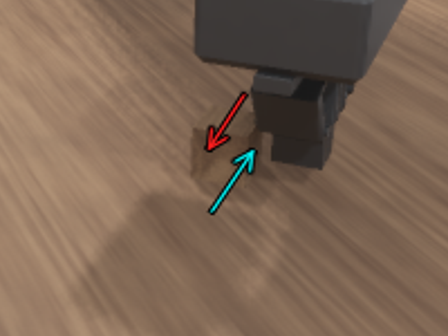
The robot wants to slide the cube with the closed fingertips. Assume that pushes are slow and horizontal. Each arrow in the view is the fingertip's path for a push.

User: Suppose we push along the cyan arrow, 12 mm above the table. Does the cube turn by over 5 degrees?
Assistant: Yes.
